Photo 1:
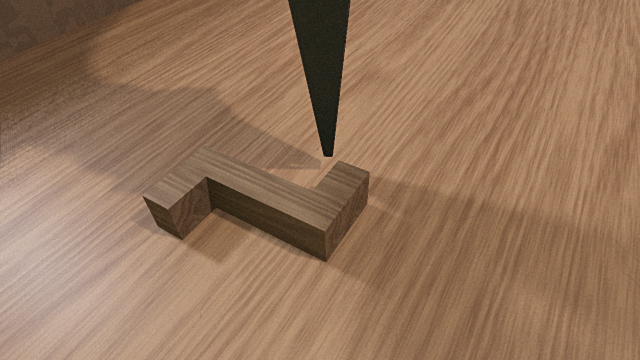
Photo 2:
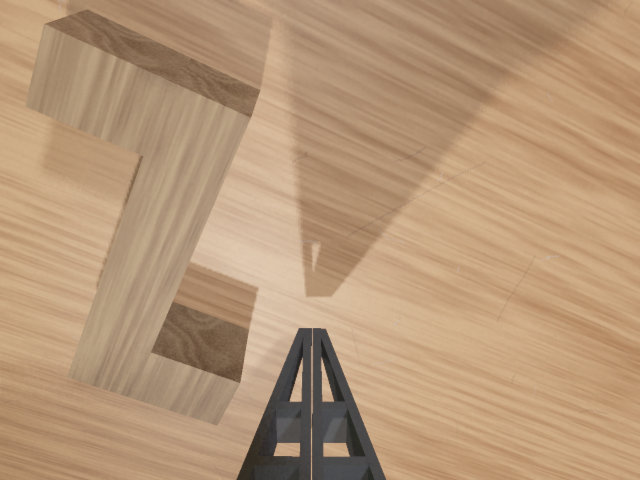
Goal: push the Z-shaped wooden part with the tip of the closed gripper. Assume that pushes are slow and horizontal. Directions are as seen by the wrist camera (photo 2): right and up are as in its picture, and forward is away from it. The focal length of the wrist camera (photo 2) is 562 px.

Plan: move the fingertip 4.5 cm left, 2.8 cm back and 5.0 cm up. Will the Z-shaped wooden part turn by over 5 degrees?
Yes.

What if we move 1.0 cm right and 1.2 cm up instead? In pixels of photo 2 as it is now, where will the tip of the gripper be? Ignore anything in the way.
(350, 288)
